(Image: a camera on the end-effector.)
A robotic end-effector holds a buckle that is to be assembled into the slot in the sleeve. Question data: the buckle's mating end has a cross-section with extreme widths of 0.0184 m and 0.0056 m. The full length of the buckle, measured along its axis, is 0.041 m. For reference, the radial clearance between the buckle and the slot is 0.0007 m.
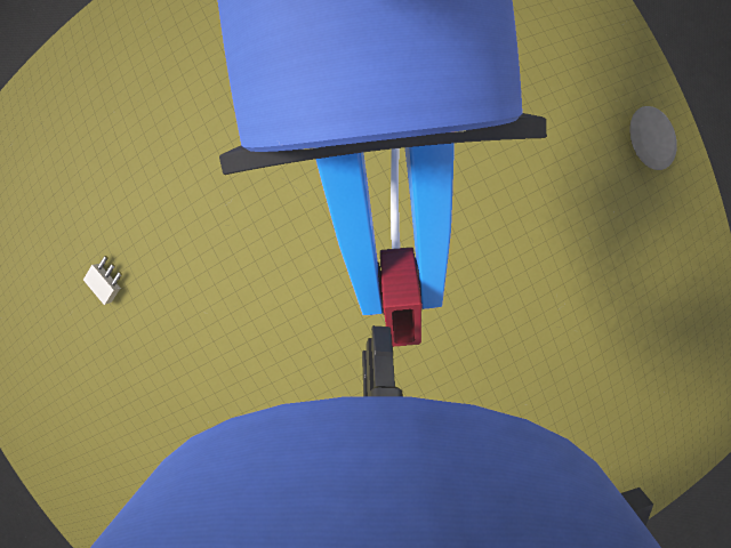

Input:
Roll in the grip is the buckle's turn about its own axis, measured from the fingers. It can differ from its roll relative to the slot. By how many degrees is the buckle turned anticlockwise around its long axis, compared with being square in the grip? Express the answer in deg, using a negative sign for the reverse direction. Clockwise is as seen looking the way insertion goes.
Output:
-17
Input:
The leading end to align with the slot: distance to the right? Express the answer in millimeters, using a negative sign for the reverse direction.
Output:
9.0
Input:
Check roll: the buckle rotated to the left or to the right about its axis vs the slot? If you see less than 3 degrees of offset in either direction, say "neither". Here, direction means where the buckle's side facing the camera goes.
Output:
Right
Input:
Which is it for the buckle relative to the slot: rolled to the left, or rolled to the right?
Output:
Right
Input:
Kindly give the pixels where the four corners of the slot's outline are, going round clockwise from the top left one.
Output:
(391, 310), (414, 308), (414, 342), (394, 344)
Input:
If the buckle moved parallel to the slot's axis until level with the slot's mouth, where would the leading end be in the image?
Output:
(375, 329)
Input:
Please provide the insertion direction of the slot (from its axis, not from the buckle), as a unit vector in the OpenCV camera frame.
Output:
[-0.04, -0.76, 0.65]
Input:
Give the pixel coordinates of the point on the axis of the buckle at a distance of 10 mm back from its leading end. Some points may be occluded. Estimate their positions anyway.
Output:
(377, 369)
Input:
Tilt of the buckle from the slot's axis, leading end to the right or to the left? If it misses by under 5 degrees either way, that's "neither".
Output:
neither
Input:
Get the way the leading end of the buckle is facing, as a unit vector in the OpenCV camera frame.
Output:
[-0.04, -0.76, 0.65]
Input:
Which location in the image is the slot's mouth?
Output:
(403, 327)
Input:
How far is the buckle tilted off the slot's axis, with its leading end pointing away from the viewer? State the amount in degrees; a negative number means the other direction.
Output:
0
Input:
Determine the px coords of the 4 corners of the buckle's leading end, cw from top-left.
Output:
(372, 325), (391, 326), (378, 354), (361, 352)
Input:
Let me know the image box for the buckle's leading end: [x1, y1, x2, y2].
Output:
[361, 325, 391, 354]
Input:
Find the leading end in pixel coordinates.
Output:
(375, 340)
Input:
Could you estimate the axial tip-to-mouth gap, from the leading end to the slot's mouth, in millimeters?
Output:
4.2 mm
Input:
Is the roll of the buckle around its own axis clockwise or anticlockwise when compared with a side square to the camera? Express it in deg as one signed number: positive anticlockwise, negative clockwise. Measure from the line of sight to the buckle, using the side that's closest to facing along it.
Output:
-14
